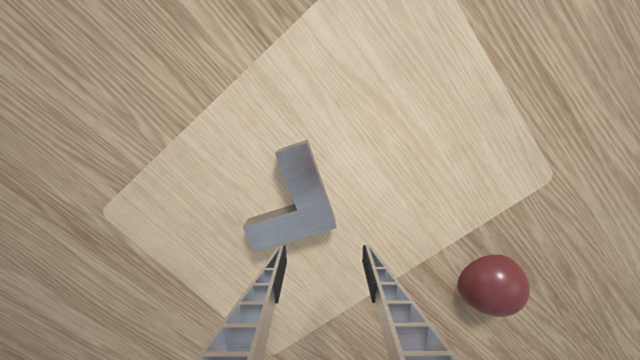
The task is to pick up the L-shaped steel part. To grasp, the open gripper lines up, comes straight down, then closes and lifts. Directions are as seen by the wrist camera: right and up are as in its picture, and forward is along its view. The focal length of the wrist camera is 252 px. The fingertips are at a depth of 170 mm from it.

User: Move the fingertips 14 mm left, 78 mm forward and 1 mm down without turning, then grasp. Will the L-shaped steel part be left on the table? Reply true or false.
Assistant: true
